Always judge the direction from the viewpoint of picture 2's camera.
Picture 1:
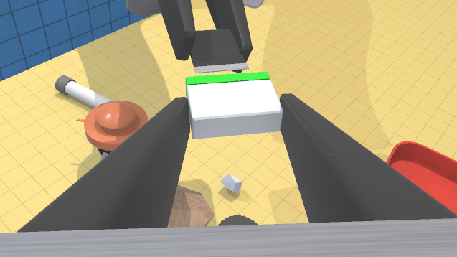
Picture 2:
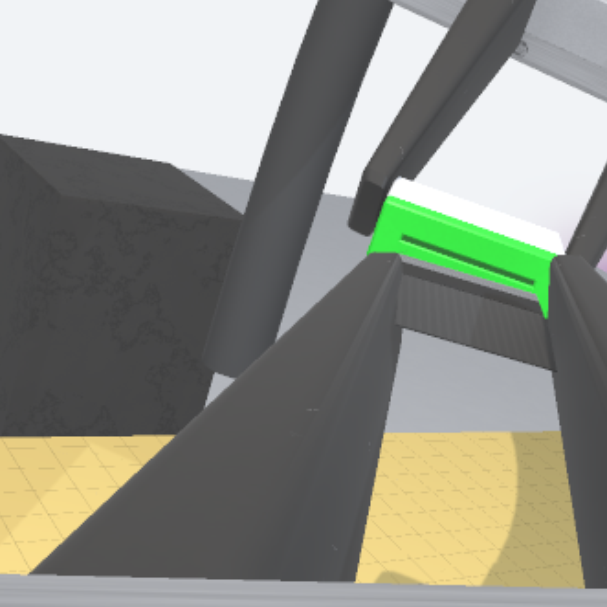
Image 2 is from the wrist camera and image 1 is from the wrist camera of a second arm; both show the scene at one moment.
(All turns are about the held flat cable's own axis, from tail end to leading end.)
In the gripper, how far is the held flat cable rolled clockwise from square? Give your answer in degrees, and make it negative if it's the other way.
17
